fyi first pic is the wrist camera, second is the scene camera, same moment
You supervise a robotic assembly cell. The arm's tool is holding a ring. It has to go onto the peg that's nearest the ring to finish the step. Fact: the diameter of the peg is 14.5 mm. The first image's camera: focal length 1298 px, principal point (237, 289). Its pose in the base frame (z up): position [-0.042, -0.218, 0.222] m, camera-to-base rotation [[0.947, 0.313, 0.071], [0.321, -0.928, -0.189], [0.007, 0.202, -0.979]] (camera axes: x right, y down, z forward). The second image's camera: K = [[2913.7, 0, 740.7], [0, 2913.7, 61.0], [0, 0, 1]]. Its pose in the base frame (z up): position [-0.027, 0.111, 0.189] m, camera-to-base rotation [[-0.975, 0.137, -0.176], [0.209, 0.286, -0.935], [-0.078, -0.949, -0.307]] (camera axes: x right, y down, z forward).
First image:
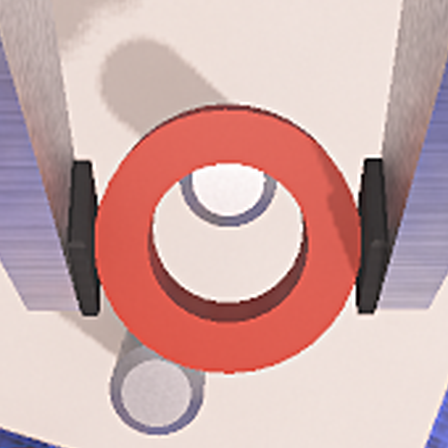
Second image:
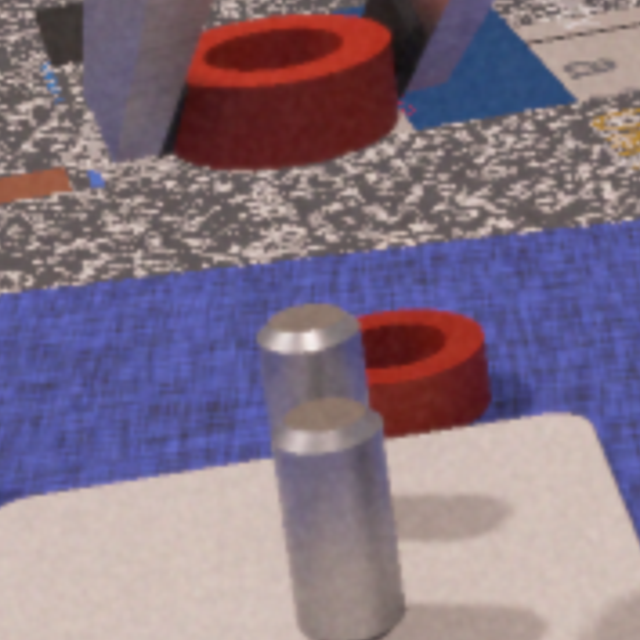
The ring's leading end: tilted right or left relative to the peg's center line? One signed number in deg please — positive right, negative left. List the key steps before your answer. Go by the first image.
Leading end at (227, 229)
10 mm back along its center line: (227, 243)
If it were straight, that would be at (227, 243)
The difference has a component of 0.0 px left
At about 9.18 px/mm, that's 0.0 / 9.18 = 0.0 mm
Its back end leans asin(0.0 / 10) = 0° that way
Answer: 0
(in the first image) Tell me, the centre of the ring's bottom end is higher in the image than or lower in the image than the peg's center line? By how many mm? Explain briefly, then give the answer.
Leading end at (227, 229), peg at (228, 180)
Gap along the axis ≈ 38.6 mm
Pushed straight on, it lands at (227, 187)
Its miss has a component of 7.5 px down in the image
Scale that way ≈ 6.85 px/mm
Offset = 7.5 / 6.85 = 1.1 mm
Answer: 1.1 mm lower
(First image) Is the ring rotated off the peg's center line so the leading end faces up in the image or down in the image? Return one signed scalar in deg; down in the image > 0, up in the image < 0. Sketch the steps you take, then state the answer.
Leading end at (227, 229)
10 mm back along its center line: (227, 243)
If it were straight, that would be at (227, 243)
The difference has a component of 0.0 px down in the image
At about 9.06 px/mm, that's 0.0 / 9.06 = 0.0 mm
Its back end leans asin(0.0 / 10) = 0° that way
Answer: 0
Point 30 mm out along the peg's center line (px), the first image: (228, 209)
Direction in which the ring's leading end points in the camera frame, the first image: [-0.01, -0.20, 0.98]
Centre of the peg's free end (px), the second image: (324, 414)
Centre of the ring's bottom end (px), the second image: (284, 131)
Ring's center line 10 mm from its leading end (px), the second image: (274, 55)
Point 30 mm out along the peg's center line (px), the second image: (295, 197)
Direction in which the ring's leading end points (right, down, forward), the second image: [0.08, 0.95, 0.31]
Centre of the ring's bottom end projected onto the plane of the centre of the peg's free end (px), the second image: (321, 411)
